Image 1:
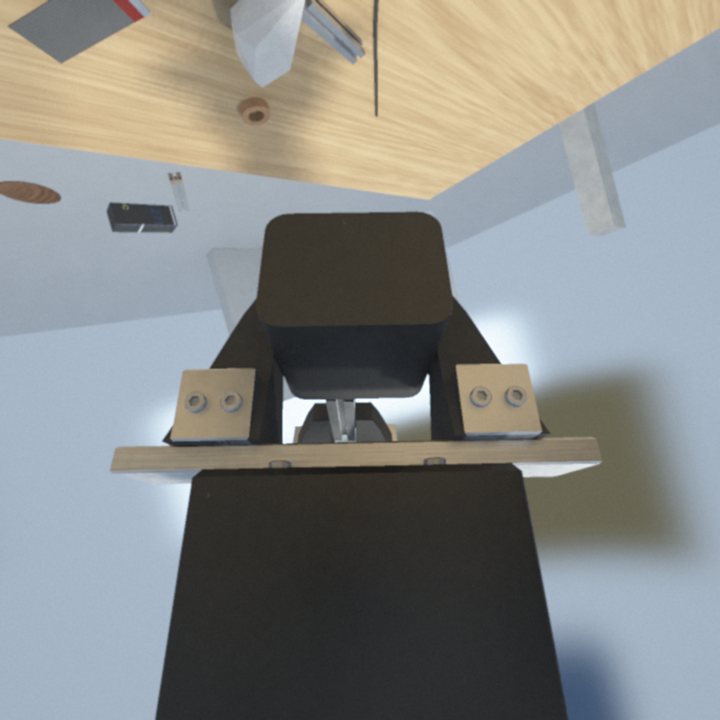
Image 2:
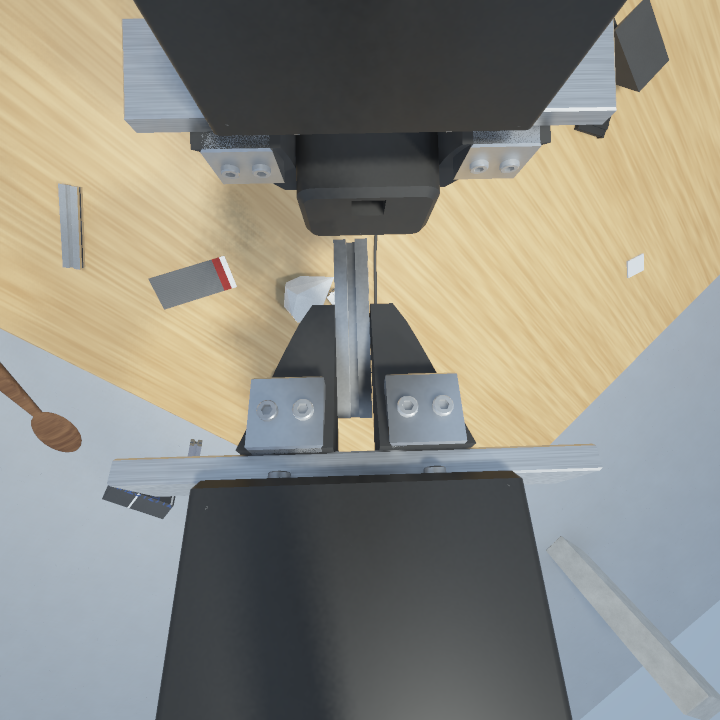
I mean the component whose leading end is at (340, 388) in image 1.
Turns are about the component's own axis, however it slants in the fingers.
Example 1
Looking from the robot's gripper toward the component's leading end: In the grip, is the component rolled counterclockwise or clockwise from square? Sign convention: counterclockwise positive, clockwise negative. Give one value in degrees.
4
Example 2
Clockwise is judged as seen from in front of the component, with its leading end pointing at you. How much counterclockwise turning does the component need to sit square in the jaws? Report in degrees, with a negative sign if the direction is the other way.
4
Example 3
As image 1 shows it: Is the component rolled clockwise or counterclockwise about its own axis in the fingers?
Clockwise
